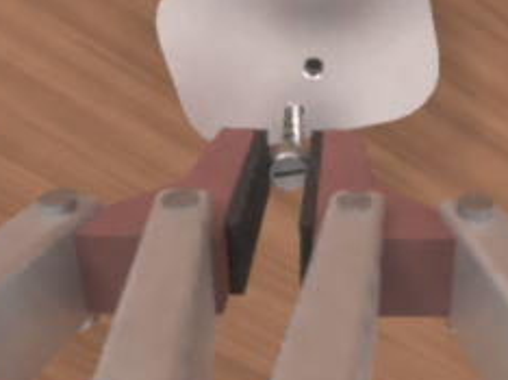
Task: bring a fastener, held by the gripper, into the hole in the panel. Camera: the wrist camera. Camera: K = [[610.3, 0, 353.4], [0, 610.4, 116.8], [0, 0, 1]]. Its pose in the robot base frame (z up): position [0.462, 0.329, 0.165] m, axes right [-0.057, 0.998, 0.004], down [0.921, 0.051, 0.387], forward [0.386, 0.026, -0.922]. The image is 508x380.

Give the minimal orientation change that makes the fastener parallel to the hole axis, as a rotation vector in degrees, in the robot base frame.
[3, -6, 0]
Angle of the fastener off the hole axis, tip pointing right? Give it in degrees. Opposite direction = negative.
-4
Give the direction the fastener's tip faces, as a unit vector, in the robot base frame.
[-0.11, -0.05, -0.99]
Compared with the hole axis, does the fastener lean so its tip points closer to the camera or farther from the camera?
Closer
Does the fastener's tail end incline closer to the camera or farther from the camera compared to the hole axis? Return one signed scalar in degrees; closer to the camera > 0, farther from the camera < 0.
-6
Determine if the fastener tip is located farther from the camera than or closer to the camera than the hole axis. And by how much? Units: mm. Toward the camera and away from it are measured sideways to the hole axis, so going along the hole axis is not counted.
2 mm closer
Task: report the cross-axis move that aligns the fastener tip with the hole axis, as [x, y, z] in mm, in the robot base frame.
[2.2, 1.9, 0.0]
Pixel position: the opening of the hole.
(313, 68)
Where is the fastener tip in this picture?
(294, 110)
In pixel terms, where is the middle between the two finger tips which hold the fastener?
(291, 159)
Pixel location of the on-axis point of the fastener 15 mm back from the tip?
(291, 151)
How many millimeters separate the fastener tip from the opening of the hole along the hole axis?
34 mm
